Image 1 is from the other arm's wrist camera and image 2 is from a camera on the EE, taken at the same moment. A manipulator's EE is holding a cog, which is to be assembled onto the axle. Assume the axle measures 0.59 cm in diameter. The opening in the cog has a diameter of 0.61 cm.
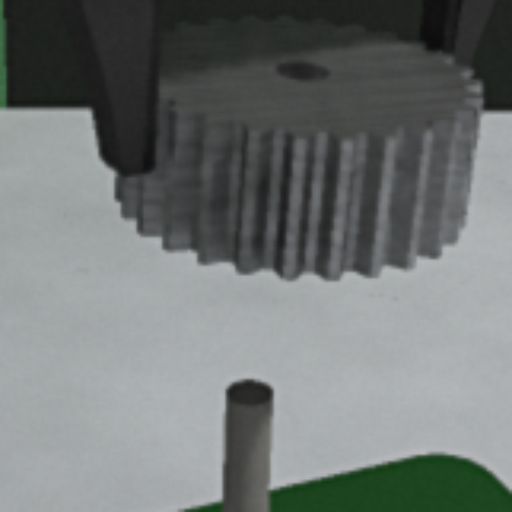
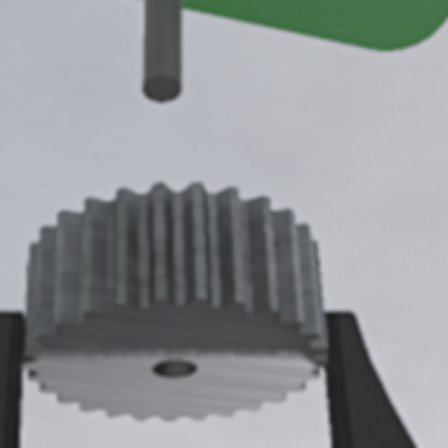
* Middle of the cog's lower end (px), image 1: (290, 200)
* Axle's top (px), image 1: (249, 392)
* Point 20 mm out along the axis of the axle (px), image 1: (255, 247)
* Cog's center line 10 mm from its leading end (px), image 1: (298, 118)
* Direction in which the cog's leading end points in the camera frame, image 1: [-0.08, 0.91, 0.41]
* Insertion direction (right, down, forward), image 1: [-0.05, 0.91, 0.41]
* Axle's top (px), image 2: (162, 89)
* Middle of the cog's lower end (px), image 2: (172, 264)
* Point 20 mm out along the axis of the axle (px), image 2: (160, 205)
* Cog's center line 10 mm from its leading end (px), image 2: (173, 330)
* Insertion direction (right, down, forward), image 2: [0.03, -0.91, 0.41]
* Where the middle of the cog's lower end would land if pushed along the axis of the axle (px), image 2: (173, 107)
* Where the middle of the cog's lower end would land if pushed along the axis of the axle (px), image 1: (280, 401)
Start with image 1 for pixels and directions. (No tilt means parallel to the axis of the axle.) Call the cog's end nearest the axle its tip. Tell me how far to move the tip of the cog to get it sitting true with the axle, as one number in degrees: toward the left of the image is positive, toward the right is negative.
-2°
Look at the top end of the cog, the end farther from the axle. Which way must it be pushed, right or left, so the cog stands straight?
Left
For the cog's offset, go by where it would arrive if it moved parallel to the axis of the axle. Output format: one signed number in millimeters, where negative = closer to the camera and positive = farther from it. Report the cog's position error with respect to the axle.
-1.7
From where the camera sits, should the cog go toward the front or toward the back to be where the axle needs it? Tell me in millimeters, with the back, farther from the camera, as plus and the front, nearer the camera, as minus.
+1.7 mm
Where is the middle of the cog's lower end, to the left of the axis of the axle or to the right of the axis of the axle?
Right
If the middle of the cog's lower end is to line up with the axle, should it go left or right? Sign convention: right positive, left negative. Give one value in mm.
-3.8
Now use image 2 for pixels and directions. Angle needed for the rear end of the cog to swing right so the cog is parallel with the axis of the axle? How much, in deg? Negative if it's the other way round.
-2
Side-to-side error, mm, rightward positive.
1.7 mm
